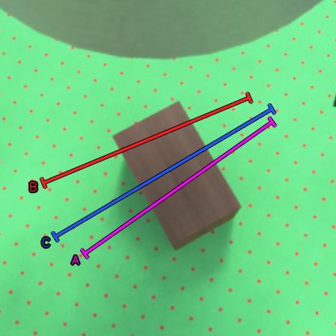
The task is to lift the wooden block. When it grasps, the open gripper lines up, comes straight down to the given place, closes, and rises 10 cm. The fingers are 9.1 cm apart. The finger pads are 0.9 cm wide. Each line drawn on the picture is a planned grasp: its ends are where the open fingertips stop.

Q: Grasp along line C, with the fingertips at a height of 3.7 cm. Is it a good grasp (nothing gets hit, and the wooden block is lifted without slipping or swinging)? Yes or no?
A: No
